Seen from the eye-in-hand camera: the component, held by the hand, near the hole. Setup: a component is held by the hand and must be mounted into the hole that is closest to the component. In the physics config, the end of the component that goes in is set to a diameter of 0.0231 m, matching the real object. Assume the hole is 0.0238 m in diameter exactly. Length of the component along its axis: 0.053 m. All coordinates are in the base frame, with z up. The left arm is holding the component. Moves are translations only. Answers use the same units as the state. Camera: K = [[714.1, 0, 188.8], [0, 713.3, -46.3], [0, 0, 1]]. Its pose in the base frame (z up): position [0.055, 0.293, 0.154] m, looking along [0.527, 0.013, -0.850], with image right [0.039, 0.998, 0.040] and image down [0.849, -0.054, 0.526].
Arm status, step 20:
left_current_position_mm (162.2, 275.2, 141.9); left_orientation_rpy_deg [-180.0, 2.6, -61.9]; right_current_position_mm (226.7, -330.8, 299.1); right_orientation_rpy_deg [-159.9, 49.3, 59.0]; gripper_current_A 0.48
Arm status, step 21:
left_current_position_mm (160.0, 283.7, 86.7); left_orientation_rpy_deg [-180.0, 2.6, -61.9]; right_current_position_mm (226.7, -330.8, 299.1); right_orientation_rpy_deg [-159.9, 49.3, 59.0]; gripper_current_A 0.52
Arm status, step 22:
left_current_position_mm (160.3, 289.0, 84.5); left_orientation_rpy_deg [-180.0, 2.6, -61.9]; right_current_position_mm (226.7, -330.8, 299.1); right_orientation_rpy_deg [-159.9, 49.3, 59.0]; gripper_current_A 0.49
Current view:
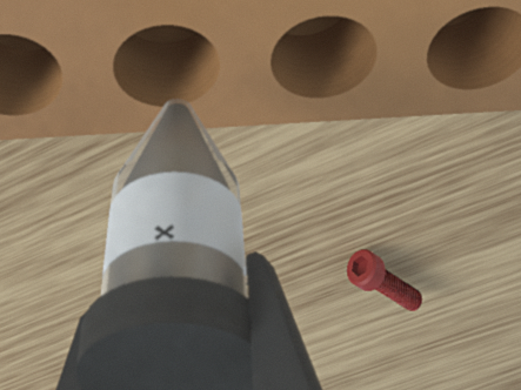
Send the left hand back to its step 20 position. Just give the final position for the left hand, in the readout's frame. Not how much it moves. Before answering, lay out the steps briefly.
Now at (160.3, 289.0, 84.5)
Move by (1.9, -13.8, 57.4)
x: 160.3 + 1.9 = 162.2
y: 289.0 - 13.8 = 275.2
z: 84.5 + 57.4 = 141.9
So: (162.2, 275.2, 141.9)
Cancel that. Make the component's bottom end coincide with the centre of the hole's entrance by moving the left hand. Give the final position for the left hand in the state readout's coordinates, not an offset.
(160.2, 286.9, 71.4)
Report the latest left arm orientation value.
[-180.0, 2.6, -61.9]
